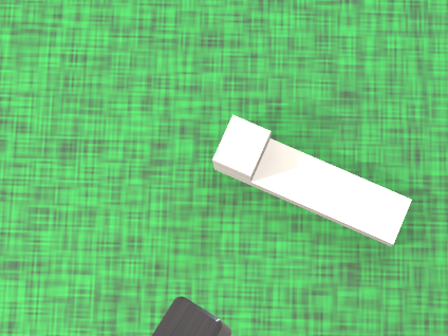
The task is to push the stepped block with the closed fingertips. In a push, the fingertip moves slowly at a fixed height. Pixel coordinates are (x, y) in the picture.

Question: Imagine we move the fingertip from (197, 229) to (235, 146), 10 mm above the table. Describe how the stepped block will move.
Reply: It slides, and turns clockwise by about 15° (seen from above).
